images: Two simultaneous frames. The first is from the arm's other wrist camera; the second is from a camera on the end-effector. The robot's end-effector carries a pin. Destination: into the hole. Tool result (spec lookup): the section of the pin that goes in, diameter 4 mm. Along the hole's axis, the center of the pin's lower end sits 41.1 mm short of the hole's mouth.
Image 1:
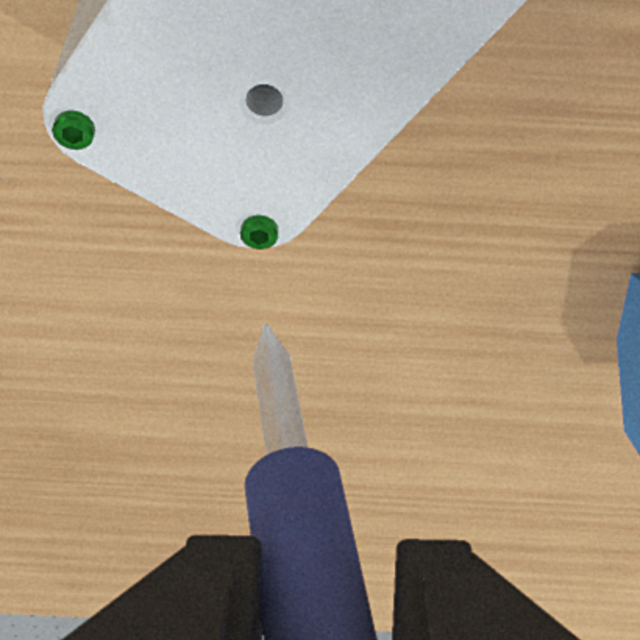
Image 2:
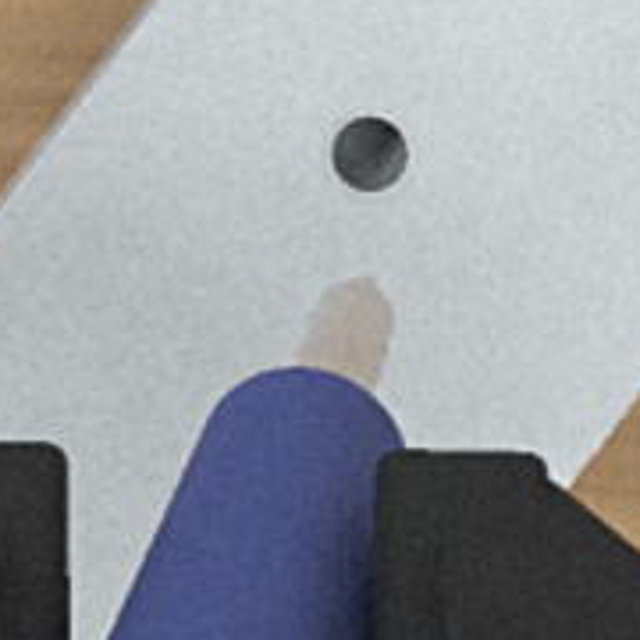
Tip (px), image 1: [265, 325]
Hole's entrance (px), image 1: [264, 103]
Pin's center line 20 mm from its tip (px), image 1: [288, 457]
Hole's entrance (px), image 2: [370, 156]
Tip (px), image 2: [367, 279]
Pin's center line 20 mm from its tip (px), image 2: [313, 438]
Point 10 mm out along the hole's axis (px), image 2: [379, 179]
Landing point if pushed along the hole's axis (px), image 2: [335, 156]
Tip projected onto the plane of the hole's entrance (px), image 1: [281, 103]

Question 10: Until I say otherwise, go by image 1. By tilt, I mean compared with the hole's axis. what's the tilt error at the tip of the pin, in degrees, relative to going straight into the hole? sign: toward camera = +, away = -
-9°

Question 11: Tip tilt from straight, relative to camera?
9° away from the camera.

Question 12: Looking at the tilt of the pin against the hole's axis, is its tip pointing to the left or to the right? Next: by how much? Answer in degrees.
Left, 8 degrees

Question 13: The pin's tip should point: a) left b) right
b

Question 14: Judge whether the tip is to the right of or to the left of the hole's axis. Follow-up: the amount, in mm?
Right, 2 mm

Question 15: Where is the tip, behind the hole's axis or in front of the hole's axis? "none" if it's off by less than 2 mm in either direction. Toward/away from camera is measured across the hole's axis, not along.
none

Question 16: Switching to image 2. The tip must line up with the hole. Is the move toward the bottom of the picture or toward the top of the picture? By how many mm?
0 mm
